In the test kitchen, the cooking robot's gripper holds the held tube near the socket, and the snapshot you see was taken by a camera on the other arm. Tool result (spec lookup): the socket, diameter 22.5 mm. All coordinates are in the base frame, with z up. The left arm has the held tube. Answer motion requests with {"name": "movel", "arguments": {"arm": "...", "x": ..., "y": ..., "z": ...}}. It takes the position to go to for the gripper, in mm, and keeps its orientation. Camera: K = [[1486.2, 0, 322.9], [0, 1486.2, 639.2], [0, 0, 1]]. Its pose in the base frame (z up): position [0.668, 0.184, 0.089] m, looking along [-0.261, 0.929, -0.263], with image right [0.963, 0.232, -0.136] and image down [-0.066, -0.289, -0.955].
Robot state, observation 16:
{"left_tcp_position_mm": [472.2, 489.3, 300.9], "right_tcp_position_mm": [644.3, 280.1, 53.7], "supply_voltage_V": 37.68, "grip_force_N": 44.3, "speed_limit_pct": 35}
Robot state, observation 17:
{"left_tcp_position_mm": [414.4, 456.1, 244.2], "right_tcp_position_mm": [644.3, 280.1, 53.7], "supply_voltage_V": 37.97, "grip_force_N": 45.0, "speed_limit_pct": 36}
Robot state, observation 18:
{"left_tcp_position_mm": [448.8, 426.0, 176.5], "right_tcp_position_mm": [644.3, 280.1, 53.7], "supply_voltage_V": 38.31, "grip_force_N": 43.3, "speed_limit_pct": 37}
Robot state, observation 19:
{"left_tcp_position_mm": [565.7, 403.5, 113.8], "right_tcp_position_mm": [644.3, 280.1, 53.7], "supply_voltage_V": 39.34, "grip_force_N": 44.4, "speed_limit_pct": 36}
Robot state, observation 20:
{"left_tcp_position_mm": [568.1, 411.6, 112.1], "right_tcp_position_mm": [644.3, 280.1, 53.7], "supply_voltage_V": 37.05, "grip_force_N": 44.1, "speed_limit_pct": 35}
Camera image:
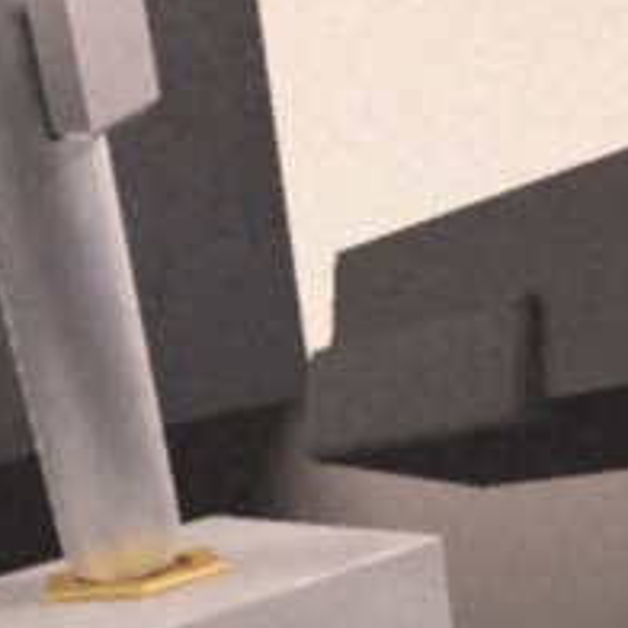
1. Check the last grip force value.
44.1 N
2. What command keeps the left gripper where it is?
{"name": "movel", "arguments": {"arm": "left", "x": 568.1, "y": 411.6, "z": 112.1}}
